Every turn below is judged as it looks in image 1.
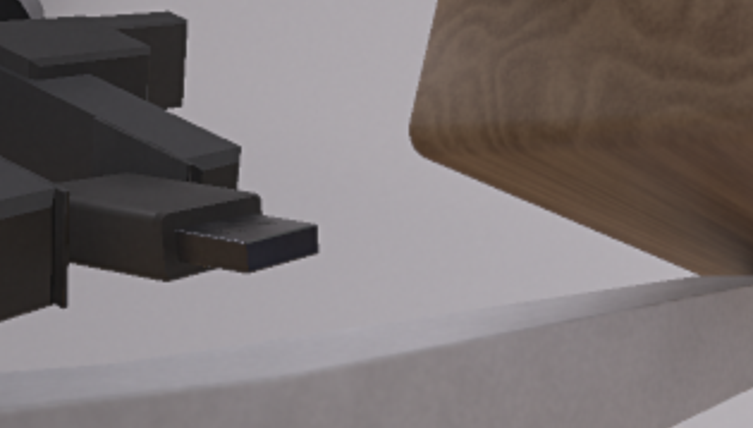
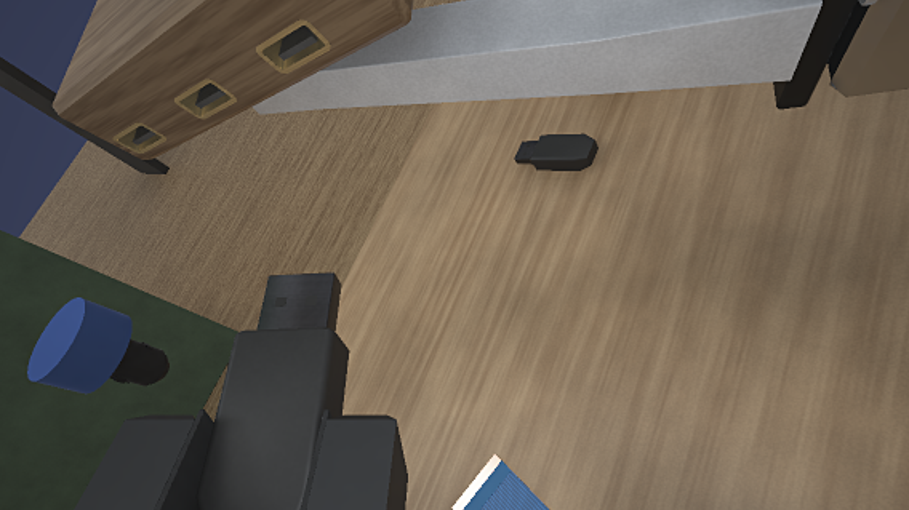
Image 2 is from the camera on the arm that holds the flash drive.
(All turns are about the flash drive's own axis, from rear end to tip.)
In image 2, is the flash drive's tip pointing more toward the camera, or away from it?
away
